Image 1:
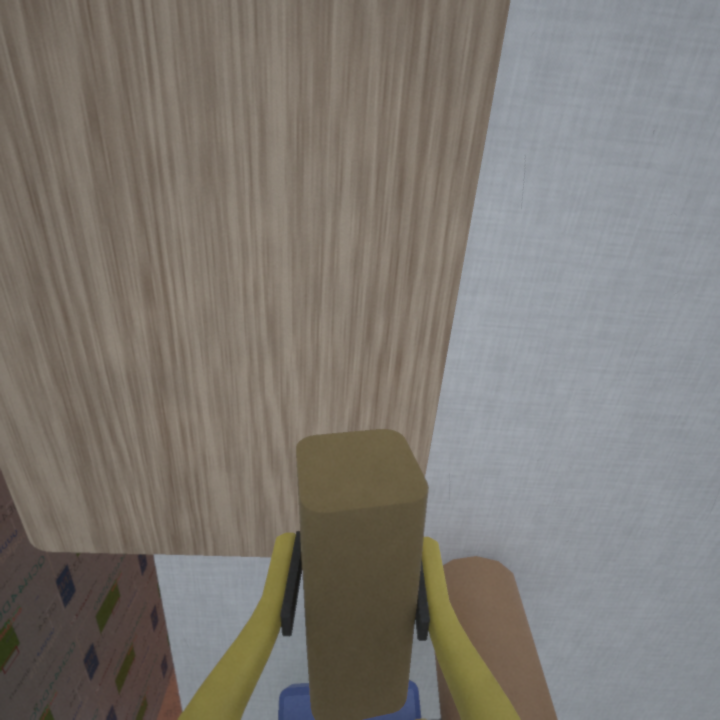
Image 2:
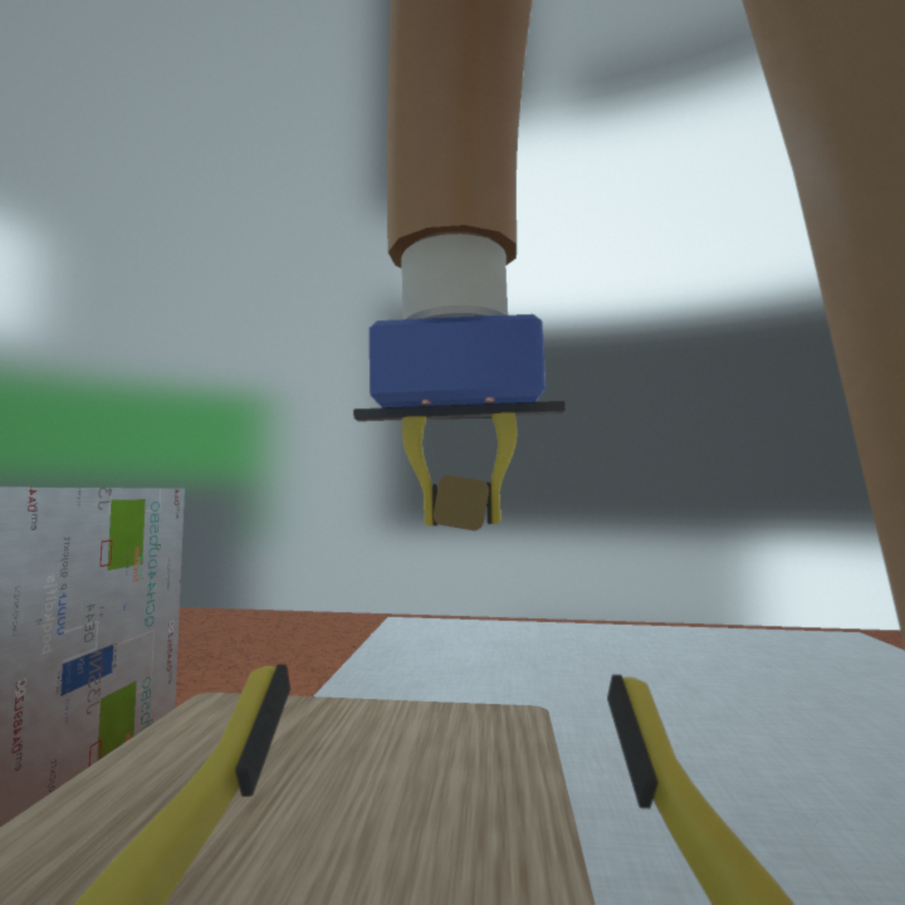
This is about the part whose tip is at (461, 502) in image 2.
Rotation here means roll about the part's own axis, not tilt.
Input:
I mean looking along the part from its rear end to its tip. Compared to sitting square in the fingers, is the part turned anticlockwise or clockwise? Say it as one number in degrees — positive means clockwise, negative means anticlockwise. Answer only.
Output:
-12
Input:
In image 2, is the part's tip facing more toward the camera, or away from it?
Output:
toward
